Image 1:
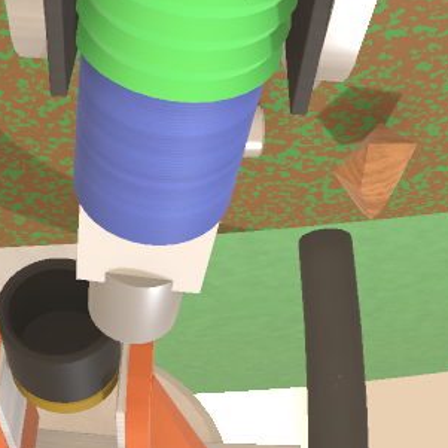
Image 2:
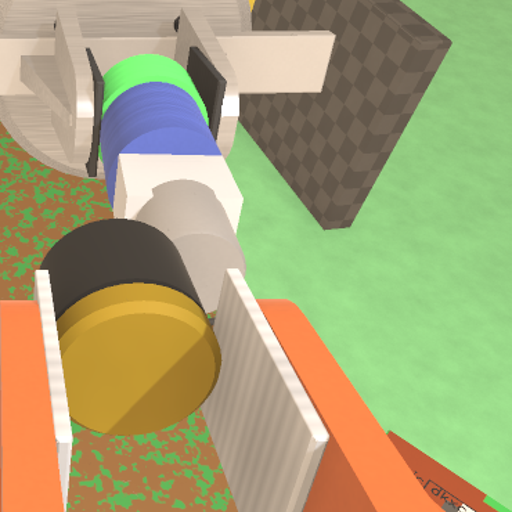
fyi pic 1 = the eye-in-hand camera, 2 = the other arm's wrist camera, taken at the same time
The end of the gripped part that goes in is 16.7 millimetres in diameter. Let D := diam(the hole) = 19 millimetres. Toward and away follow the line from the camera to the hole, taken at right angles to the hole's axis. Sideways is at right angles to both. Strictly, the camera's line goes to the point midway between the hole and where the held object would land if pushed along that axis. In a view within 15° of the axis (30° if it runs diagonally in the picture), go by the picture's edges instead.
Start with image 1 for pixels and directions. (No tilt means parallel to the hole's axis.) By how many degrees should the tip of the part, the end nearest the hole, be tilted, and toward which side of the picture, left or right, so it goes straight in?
4° to the right
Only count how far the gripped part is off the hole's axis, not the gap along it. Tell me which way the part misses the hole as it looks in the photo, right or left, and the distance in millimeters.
Right, 14 millimeters
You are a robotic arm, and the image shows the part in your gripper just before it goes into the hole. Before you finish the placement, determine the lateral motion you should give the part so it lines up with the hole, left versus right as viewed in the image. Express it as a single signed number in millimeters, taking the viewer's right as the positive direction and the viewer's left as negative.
-14 mm
